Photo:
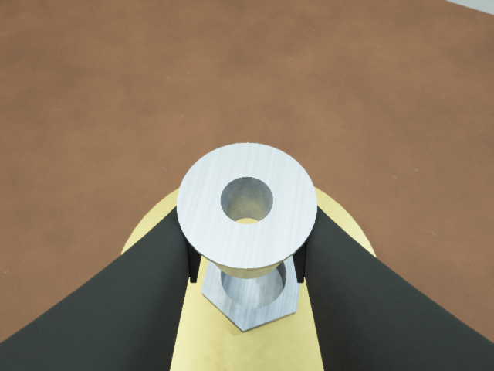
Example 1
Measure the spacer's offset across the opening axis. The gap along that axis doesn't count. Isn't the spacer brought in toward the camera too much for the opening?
No

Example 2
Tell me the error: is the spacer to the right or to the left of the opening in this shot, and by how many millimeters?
To the left, 2.7 millimeters
